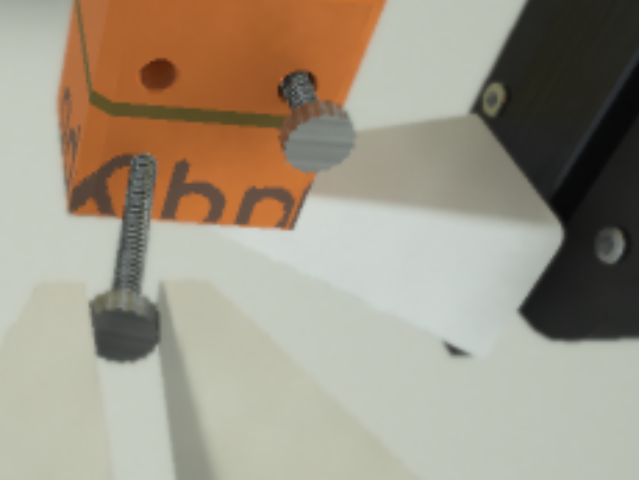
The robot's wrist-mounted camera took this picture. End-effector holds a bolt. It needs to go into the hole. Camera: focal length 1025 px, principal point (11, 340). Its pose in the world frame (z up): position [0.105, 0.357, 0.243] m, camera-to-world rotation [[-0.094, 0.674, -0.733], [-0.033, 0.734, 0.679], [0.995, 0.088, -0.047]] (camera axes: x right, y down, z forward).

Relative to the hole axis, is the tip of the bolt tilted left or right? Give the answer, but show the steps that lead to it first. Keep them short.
Tip at (144, 163)
20 mm back along its center line: (127, 282)
If it were straight, that would be at (168, 288)
The difference has a component of 38.1 px left
At about 10.39 px/mm, that's 38.1 / 10.39 = 3.7 mm
Its back end leans asin(3.7 / 20) = 11° that way, so its tip points right
So: Right
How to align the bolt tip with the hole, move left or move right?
Right
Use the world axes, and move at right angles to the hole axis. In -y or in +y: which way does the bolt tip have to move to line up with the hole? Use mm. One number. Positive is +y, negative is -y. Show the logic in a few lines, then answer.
Move right ≈ 3.3 mm, along [-0.10, -0.30, 0.95]
Move away from the camera ≈ -8.8 mm, along [-0.11, 0.95, 0.29]
y: 3.3 × -0.3 + -8.8 × 0.95 = -9.4 mm
So: -9.4
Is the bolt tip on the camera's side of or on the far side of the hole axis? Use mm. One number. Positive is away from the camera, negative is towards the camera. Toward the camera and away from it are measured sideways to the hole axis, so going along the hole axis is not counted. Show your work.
Tip at (144, 163), hole at (158, 76)
Gap along the axis ≈ 2.6 mm
Pushed straight in, it lands at (141, 149)
Its miss has a component of 66.5 px away from the camera
Scale that way ≈ 7.58 px/mm
Offset = 66.5 / 7.58 = 8.8 mm
So: 8.8
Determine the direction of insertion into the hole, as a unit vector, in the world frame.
[-0.99, -0.07, -0.12]
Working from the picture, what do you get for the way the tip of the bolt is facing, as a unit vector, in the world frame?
[-1.00, -0.05, 0.08]
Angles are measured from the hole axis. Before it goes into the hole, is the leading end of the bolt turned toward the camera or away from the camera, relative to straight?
away
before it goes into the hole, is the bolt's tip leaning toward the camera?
no
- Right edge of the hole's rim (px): (176, 72)
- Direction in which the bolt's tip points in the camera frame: [0.17, -0.70, 0.69]
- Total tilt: 12°
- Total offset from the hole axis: 9.4 mm
